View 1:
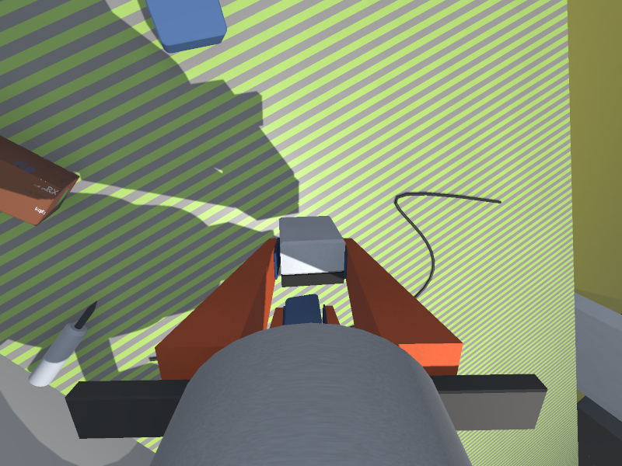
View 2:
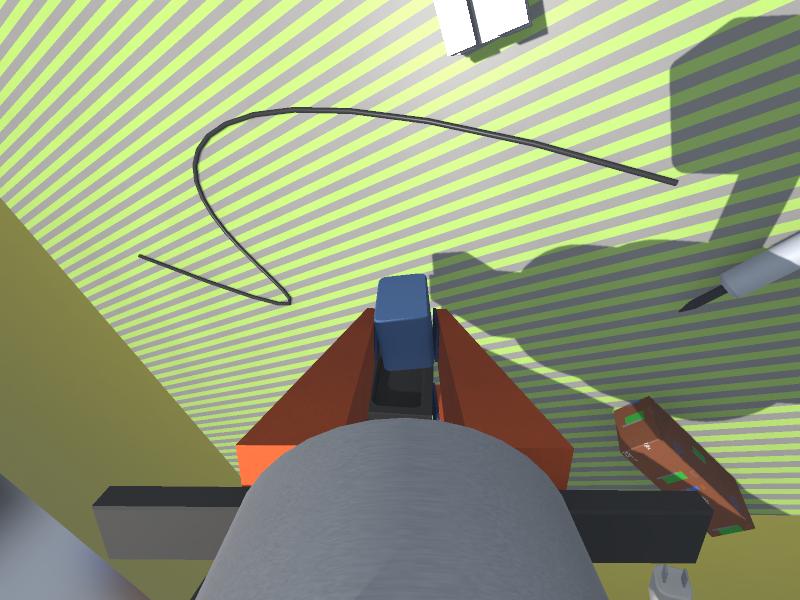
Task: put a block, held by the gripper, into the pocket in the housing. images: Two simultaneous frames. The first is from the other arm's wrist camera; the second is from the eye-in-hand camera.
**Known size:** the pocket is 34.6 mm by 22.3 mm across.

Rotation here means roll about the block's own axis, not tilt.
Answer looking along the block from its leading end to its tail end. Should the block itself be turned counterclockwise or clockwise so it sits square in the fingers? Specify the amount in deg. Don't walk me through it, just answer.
0 degrees
